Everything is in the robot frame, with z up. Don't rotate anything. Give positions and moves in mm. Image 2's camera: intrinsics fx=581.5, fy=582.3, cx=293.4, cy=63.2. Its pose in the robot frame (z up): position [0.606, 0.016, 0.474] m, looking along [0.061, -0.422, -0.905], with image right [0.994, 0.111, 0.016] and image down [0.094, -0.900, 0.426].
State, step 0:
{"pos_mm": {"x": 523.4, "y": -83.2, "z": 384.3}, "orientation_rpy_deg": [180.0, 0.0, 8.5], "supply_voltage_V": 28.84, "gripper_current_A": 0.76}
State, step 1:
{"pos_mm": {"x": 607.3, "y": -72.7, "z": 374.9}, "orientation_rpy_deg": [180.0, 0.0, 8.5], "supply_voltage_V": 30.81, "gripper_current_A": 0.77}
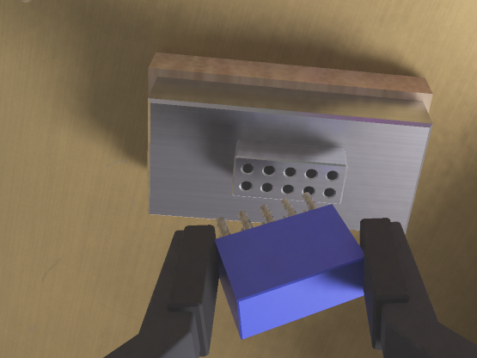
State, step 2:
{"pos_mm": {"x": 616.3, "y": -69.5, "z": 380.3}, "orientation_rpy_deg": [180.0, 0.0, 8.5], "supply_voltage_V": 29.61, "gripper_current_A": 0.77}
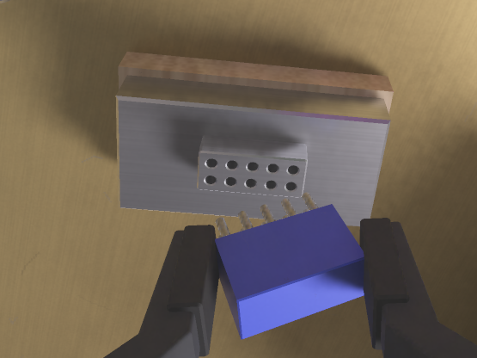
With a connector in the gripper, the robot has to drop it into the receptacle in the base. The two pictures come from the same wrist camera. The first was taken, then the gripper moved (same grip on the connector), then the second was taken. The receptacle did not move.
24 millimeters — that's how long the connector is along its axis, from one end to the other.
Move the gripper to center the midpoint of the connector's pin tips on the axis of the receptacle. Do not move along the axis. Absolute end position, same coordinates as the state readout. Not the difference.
{"x": 612.7, "y": -70.0, "z": 380.3}

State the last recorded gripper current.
0.77 A

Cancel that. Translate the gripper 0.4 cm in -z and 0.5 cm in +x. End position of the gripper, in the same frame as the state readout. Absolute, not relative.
{"x": 621.3, "y": -69.5, "z": 376.3}

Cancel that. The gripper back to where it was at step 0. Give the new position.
{"x": 523.4, "y": -83.2, "z": 384.3}
